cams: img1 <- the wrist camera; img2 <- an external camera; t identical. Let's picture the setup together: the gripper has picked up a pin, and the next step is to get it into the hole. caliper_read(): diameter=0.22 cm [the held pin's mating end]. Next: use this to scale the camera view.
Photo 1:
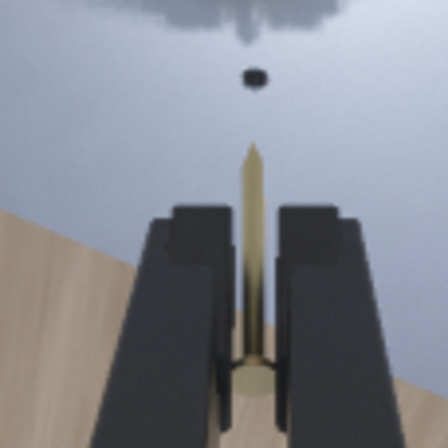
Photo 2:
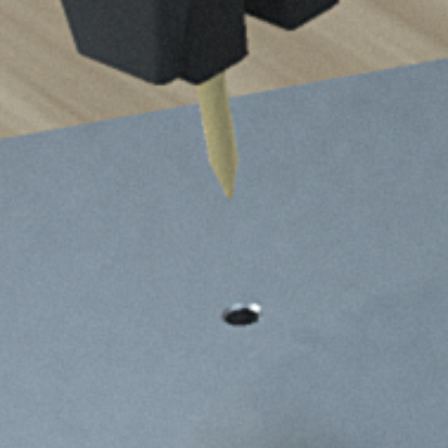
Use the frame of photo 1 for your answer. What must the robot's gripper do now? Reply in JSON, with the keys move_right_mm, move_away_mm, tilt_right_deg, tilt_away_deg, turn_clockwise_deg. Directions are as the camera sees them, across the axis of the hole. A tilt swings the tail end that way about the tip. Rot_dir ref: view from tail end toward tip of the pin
{"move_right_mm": 0.0, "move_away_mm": 0.1, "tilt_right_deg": -1, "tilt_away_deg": -3, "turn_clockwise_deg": 0}
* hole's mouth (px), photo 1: (254, 79)
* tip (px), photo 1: (253, 143)
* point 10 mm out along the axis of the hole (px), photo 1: (253, 140)
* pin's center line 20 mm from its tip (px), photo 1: (253, 291)
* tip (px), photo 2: (230, 198)
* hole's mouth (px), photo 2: (242, 314)
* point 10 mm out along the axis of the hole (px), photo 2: (229, 205)
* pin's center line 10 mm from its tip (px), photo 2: (211, 82)
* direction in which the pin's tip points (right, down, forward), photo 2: [0.04, 0.81, 0.59]
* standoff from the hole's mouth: 10.7 mm
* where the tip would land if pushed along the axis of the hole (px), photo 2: (243, 315)
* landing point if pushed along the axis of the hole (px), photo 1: (254, 78)
